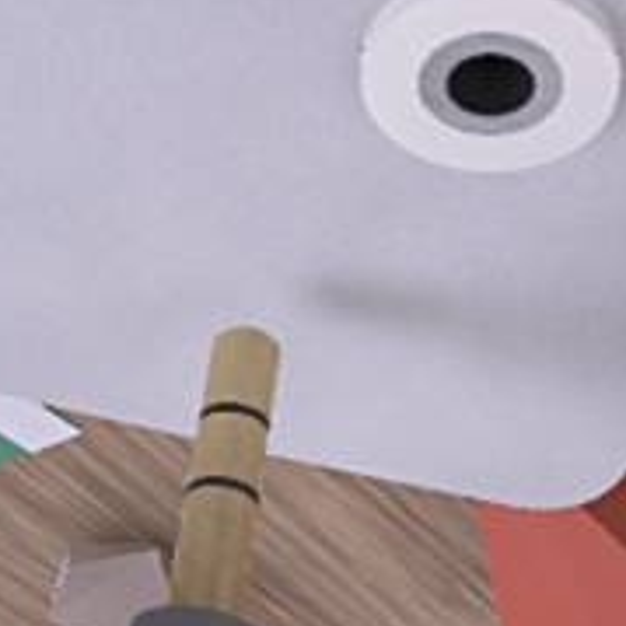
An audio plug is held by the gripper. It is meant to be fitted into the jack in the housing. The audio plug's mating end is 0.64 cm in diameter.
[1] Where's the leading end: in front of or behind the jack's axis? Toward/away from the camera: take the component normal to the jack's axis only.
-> behind
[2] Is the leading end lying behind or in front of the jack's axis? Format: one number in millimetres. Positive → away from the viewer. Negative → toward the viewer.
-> 30.5
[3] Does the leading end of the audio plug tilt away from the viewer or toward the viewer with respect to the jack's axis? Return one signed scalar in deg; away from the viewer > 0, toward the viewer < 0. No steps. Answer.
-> 0
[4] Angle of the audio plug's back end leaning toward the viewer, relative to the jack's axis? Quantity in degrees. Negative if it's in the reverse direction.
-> 0
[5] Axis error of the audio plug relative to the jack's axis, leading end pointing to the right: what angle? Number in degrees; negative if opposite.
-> 2
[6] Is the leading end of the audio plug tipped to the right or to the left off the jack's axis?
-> right
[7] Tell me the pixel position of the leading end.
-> [248, 340]
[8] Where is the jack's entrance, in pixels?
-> [490, 85]
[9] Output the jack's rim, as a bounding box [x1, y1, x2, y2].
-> [445, 52, 535, 116]
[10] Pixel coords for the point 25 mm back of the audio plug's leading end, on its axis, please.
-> [208, 582]
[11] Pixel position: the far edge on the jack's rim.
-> [485, 116]
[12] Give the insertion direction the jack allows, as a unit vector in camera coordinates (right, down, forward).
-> [0.08, -0.80, 0.60]
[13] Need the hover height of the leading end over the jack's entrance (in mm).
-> 4.4 mm
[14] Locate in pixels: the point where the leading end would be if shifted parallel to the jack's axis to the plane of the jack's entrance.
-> [252, 302]
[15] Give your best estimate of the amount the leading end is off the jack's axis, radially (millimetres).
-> 36.0 mm
